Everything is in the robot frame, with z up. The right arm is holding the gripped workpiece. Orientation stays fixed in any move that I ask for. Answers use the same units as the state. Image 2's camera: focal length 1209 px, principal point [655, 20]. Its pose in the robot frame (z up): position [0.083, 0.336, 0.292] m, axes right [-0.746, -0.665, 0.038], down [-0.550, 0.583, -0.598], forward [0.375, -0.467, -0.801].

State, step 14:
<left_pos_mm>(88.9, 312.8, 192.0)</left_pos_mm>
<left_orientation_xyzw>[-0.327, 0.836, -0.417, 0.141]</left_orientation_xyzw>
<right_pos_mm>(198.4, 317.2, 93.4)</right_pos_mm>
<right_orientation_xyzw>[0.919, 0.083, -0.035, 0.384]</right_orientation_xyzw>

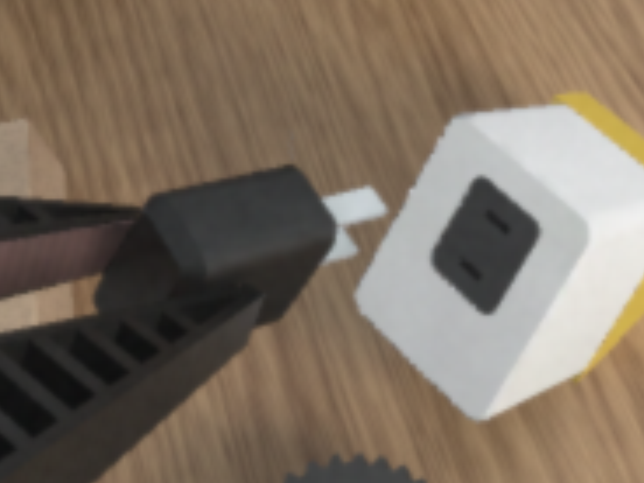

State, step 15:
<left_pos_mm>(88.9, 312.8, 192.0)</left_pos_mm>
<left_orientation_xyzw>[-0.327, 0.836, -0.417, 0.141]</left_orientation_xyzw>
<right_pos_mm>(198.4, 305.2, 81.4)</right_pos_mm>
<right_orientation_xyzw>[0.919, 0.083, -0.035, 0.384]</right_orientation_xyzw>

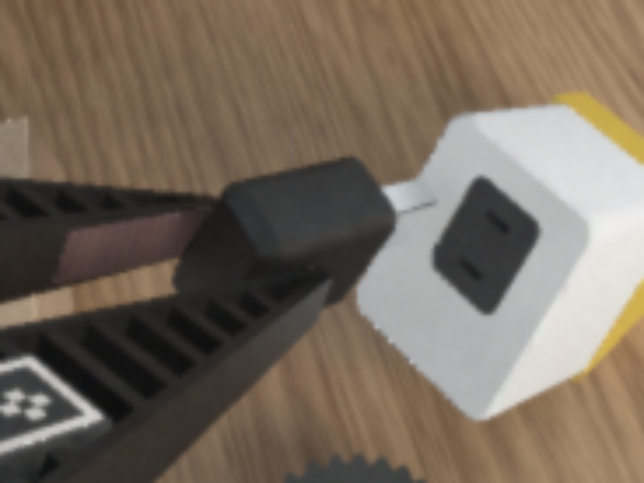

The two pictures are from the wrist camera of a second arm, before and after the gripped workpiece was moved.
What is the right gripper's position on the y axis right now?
305.2
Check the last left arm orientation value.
[-0.327, 0.836, -0.417, 0.141]
